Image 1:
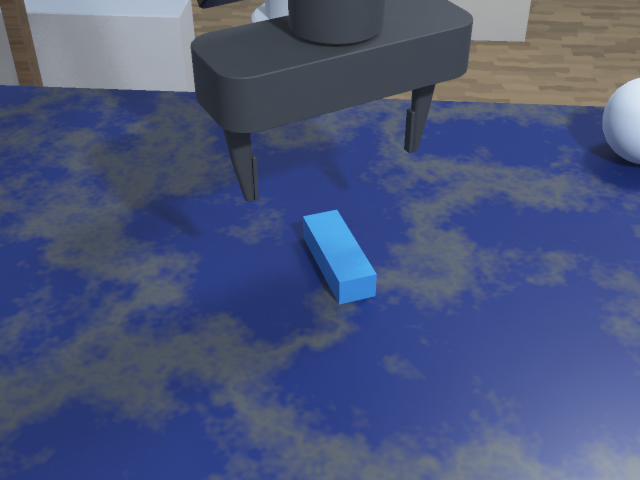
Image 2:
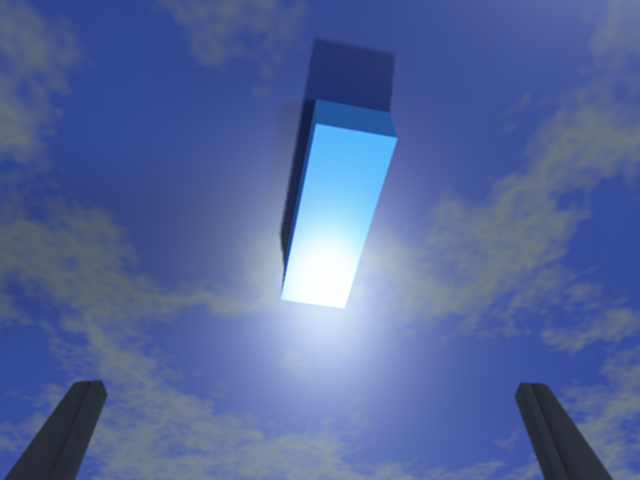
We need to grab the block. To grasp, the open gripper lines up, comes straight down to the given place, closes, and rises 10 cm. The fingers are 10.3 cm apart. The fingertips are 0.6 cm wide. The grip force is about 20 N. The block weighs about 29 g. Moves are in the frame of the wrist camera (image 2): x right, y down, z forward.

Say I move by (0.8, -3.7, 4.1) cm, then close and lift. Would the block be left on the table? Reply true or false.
true

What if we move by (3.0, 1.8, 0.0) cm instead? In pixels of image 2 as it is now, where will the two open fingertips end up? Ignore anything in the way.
(226, 459) and (635, 460)

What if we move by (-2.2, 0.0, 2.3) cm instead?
(65, 364) and (413, 365)

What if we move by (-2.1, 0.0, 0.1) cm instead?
(21, 386) and (431, 387)
